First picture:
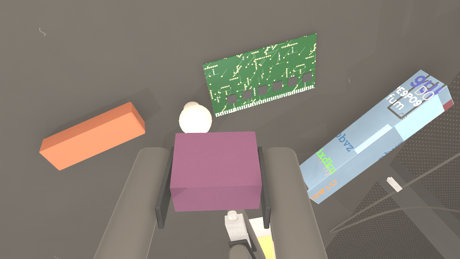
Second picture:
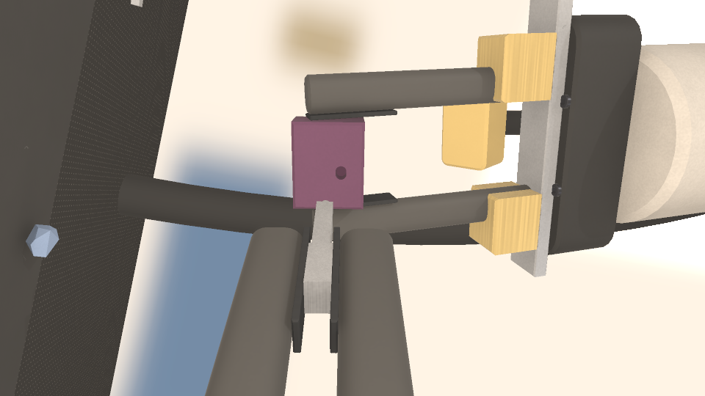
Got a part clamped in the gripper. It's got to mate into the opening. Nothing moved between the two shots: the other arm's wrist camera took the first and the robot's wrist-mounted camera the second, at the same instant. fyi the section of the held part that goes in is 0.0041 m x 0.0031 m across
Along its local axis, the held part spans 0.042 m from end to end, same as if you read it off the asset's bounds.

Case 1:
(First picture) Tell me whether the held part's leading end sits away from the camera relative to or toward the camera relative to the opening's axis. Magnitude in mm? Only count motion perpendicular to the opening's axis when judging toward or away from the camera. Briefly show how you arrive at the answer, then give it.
The first picture: tip at [232, 213], opening at [222, 192]
The second picture: tip at [325, 206], opening at [340, 172]
Let g be the gap along the axis, d the offset away from the first picture's camera, and s the offset to the right in the first picture
s ≈ 4.1 mm
In the first picture it looks 9.1 mm out along the axis: 0.54 g - 0.84 d + 0.03 s = 9.1
In the second picture it looks -3.8 mm across the axis (right is positive): -0.99 d + 0.11 s = -3.8
Solving: g = 23.3 mm, d = 4.3 mm
=> away, 4.3 mm
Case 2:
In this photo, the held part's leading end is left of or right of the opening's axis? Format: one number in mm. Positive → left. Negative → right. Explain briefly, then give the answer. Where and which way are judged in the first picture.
Tip at [232, 213], opening at [222, 192]
Gap along the axis ≈ 23.5 mm
Pushed straight in, it lands at [232, 183]
Its miss has a component of 10.8 px right
Scale that way ≈ 2.61 px/mm
Offset = 10.8 / 2.61 = 4.1 mm
=> -4.1
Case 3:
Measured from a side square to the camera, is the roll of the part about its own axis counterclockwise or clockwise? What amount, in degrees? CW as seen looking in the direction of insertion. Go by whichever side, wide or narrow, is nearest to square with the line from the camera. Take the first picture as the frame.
counterclockwise, 13°
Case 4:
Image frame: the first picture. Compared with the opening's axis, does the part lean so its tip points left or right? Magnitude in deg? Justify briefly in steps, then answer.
Tip at [232, 213]
20 mm back along its center line: [238, 233]
If it were straight, that would be at [231, 233]
The difference has a component of 6.9 px right
At about 2.04 px/mm, that's 6.9 / 2.04 = 3.4 mm
Its tail end leans asin(3.4 / 20) = 10° that way, so its tip points left
=> left, 10°
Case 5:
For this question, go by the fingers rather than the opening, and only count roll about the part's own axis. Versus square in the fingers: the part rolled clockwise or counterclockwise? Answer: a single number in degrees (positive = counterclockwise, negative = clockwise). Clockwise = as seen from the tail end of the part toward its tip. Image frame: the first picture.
0
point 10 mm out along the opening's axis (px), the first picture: [222, 206]
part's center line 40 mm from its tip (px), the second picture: [318, 292]
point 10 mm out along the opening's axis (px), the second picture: [340, 180]
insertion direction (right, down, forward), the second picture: [-0.01, -0.28, 0.96]
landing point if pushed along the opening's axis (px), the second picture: [328, 185]
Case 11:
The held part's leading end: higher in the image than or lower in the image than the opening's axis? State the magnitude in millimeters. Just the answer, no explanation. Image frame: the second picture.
lower, 4.3 mm
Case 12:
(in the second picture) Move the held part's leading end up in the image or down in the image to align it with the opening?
up
